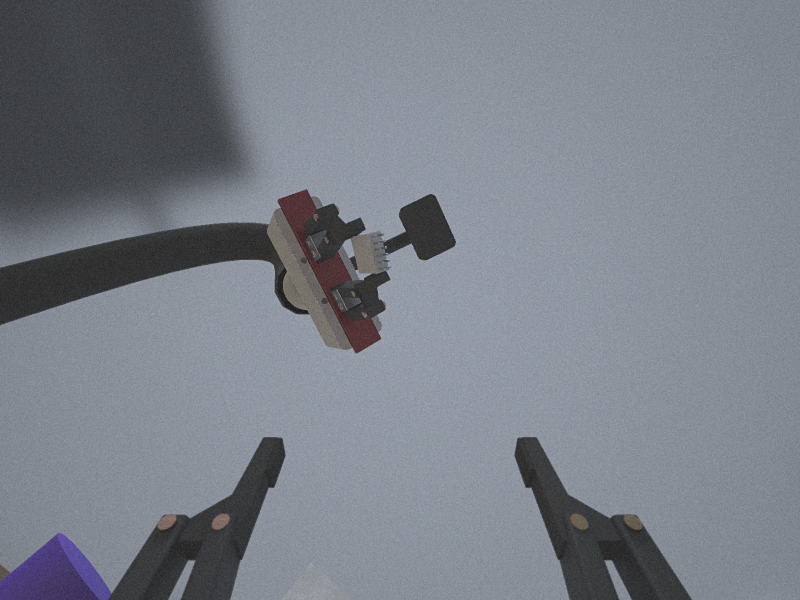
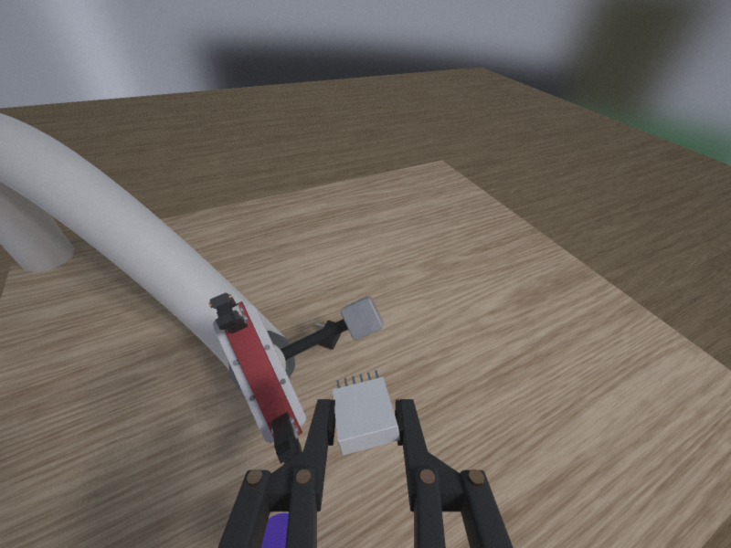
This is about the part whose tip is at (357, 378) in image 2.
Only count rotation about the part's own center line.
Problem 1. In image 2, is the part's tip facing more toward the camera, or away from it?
Away

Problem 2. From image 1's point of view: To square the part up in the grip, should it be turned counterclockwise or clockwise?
Counterclockwise

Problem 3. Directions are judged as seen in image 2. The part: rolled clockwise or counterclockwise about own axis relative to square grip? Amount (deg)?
10.0° counterclockwise
